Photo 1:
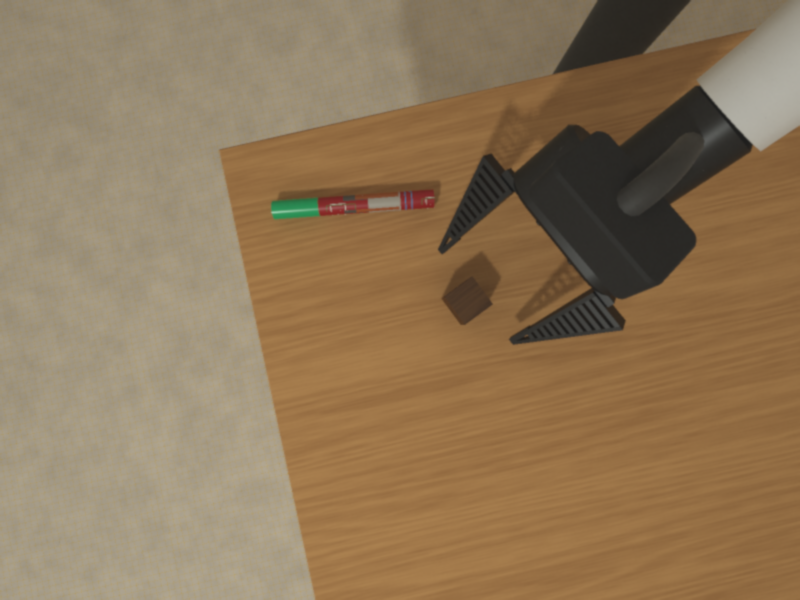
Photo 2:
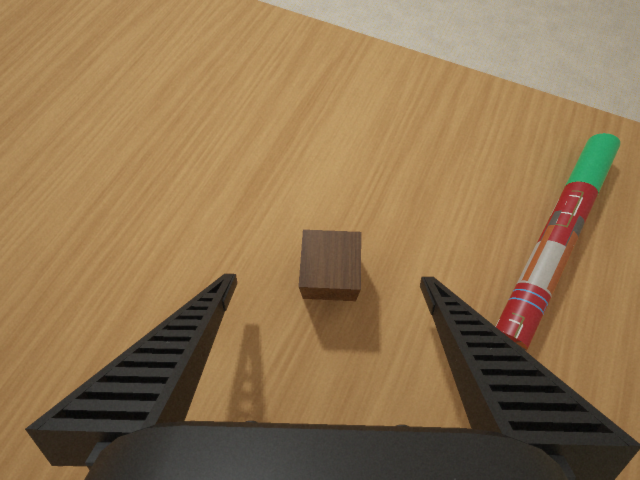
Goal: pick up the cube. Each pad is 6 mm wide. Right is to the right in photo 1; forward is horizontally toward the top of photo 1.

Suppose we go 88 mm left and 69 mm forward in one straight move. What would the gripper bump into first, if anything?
The cube
